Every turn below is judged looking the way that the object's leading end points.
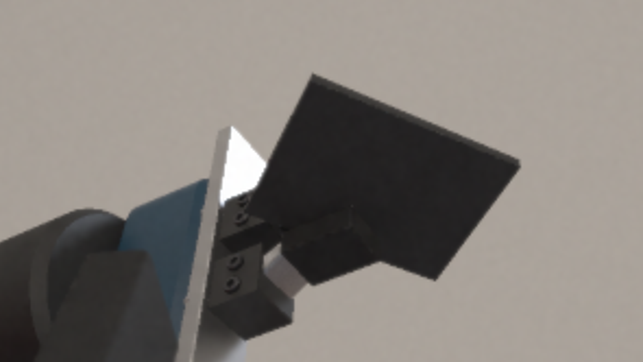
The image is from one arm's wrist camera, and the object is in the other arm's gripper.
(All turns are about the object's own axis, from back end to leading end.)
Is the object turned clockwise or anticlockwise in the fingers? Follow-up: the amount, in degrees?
Anticlockwise, 6°

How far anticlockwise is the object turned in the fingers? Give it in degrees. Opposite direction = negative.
+6
